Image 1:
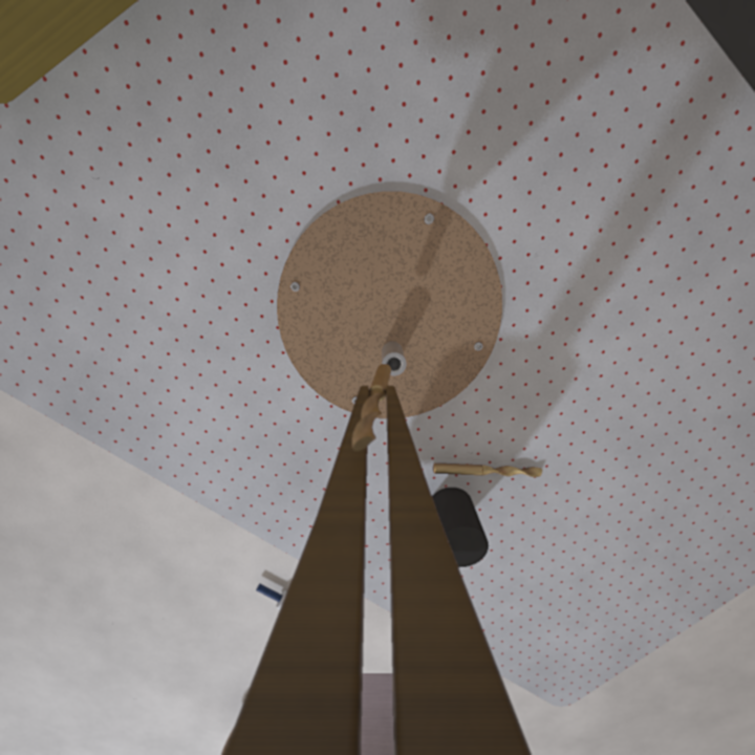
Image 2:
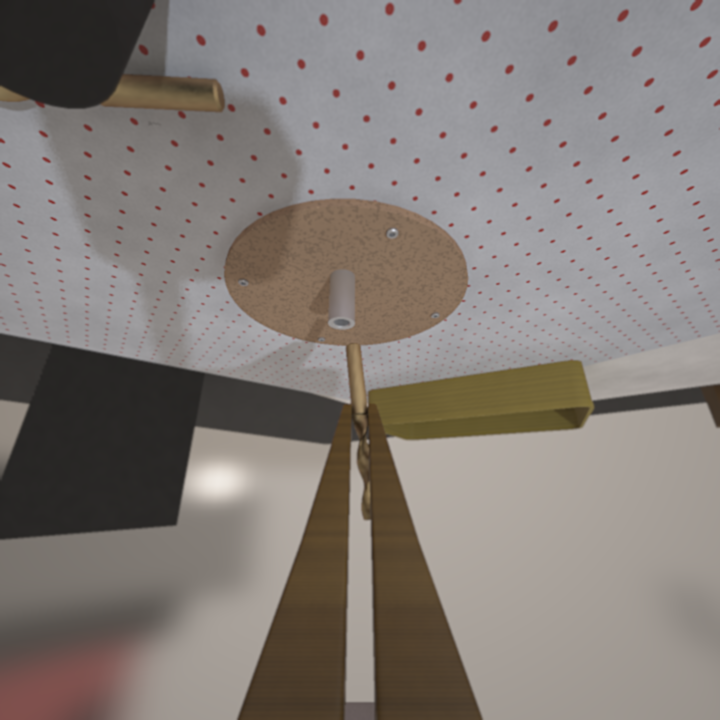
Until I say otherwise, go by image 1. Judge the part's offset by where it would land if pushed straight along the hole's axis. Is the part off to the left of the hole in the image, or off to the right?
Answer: It's off to the left.

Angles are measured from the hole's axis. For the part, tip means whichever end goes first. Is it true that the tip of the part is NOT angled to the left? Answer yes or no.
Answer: yes

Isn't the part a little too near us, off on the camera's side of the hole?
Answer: Yes

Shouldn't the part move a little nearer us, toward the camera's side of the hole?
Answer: No
